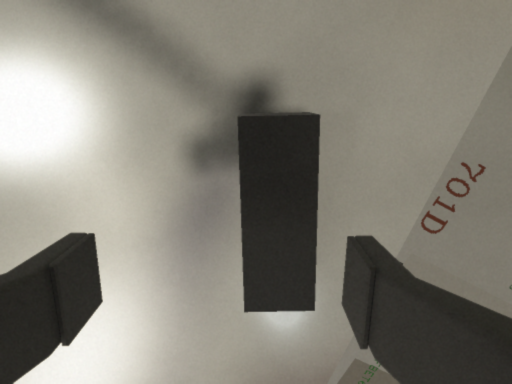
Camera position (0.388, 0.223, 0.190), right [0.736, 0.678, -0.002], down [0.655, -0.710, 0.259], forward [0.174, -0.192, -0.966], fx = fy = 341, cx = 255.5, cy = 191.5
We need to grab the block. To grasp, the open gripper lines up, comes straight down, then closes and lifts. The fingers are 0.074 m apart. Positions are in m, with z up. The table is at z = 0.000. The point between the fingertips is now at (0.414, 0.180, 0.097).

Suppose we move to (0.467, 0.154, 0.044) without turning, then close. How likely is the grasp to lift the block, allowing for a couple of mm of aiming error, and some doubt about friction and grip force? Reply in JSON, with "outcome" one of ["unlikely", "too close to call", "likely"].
{"outcome": "unlikely"}

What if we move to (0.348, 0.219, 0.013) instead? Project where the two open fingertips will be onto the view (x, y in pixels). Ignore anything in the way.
(112, 48) and (265, 49)

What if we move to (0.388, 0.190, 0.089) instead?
(62, 182) and (304, 184)

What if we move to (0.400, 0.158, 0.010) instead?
(126, 205) and (259, 206)

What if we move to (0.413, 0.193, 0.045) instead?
(168, 190) and (335, 192)

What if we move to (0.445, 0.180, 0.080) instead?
(189, 297) and (390, 299)

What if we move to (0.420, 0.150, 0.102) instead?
(51, 353) and (292, 355)

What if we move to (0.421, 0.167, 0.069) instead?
(126, 267) and (314, 268)
